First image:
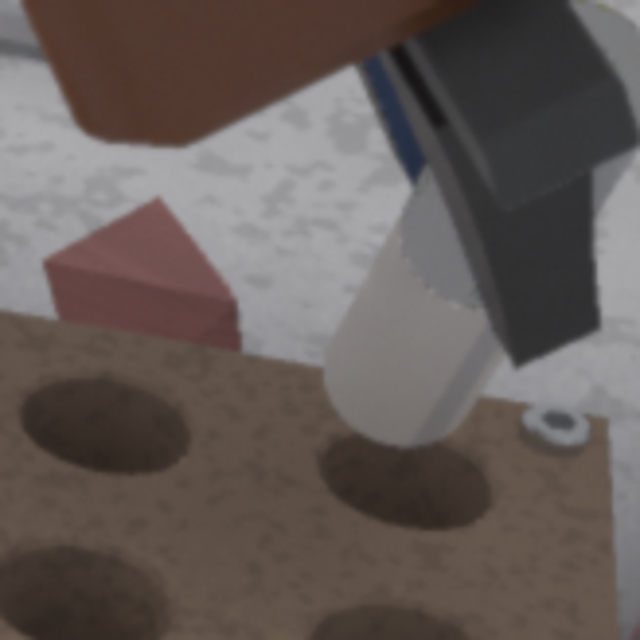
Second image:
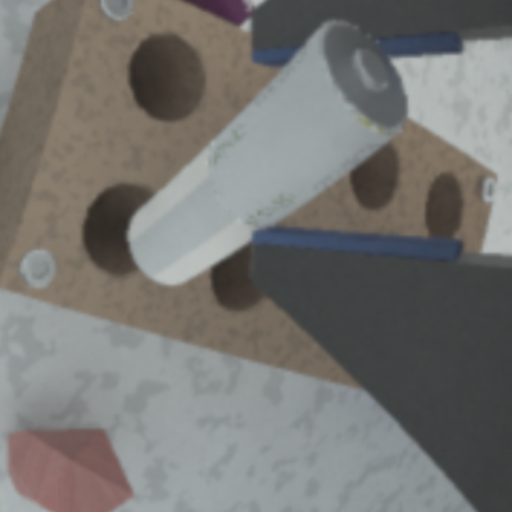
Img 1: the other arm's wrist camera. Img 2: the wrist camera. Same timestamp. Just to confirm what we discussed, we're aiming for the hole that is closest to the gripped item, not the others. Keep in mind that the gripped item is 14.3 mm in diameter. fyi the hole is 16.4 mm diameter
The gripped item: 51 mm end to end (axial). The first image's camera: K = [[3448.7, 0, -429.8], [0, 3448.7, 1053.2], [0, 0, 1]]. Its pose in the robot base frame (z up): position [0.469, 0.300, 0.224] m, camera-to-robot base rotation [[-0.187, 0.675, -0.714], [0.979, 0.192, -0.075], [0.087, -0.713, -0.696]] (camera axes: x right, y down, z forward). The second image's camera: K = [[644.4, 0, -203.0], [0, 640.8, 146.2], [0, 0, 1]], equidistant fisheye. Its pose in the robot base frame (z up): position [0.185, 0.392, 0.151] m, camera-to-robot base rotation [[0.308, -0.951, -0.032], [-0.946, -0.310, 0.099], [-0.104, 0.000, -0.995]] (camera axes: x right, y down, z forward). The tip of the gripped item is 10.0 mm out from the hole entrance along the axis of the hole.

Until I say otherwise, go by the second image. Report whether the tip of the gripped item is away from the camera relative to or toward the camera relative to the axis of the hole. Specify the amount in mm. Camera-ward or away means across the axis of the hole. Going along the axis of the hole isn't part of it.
3.4 mm away
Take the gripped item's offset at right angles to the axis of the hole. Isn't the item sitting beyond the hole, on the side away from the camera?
Yes
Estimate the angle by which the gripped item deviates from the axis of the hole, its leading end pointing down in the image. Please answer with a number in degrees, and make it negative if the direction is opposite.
28
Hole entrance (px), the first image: (407, 475)
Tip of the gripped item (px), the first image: (398, 378)
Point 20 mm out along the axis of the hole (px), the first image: (464, 292)
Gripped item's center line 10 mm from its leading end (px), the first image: (430, 325)
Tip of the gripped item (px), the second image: (165, 243)
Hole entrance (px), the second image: (125, 229)
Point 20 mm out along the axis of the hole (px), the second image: (175, 246)
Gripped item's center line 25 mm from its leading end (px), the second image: (249, 177)
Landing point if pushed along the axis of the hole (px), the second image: (141, 235)
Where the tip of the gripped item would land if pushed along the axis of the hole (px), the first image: (371, 468)
